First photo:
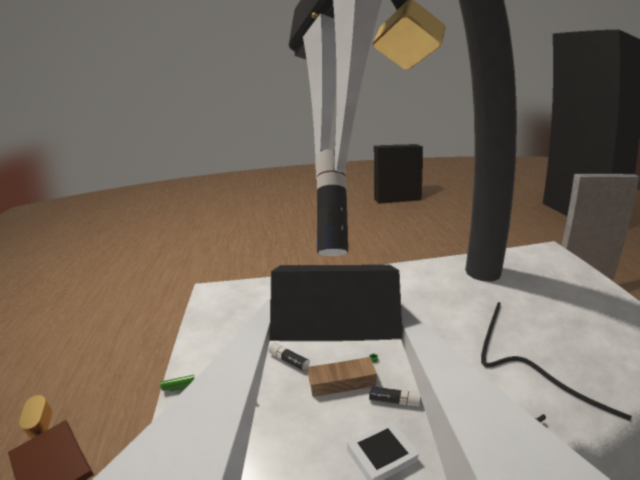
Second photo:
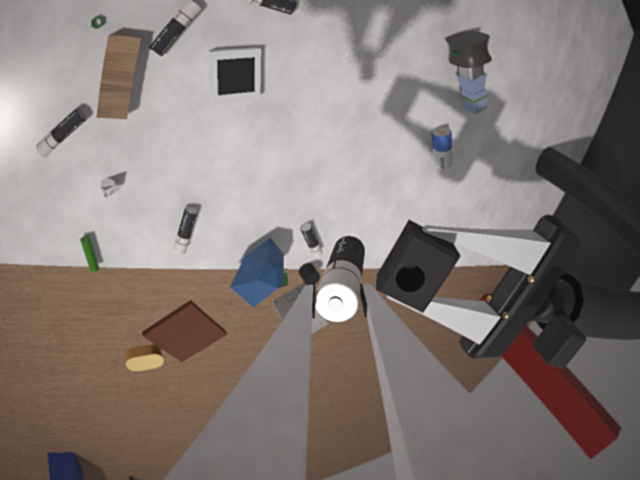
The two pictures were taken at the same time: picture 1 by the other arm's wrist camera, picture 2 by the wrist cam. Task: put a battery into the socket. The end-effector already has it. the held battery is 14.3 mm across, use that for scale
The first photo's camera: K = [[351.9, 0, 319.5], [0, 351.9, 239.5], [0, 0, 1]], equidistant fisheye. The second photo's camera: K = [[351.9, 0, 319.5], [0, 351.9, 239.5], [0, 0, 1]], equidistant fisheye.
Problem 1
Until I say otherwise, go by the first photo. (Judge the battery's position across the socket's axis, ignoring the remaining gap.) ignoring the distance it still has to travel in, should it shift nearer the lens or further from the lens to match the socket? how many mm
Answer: nearer the lens, 36 mm
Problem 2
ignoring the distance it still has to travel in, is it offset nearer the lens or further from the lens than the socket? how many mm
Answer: further from the lens, 36 mm
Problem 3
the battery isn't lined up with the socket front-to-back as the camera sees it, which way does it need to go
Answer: forward, toward the camera
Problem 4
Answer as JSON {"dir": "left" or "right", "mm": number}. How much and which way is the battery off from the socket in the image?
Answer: {"dir": "right", "mm": 4}
